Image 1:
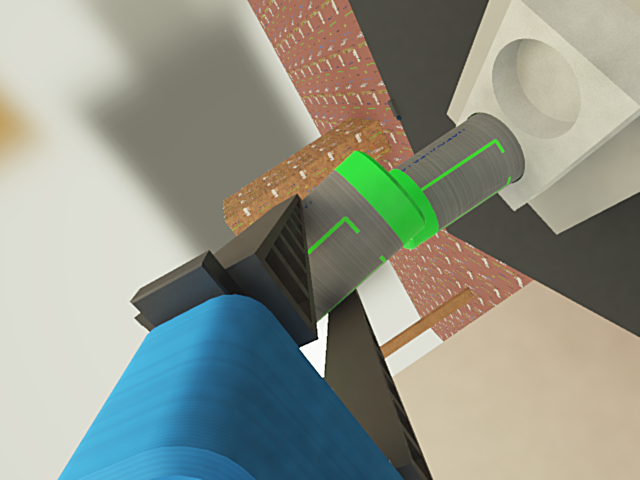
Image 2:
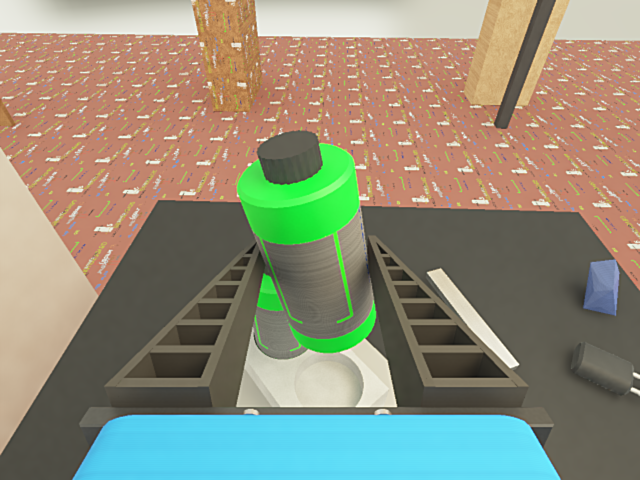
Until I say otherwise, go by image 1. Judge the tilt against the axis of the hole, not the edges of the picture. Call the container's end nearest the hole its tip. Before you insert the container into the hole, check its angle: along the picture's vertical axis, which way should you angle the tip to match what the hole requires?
Down
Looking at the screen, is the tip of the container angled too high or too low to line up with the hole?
Too high
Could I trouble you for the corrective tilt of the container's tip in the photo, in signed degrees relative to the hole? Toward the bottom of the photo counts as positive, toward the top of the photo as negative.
+9°
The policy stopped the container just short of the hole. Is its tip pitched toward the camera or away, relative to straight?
Its tip is pitched toward the camera.
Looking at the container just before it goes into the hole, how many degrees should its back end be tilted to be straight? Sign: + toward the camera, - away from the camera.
+7°
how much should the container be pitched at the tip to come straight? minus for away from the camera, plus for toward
-7°
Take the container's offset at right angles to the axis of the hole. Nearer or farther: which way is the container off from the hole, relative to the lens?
Nearer
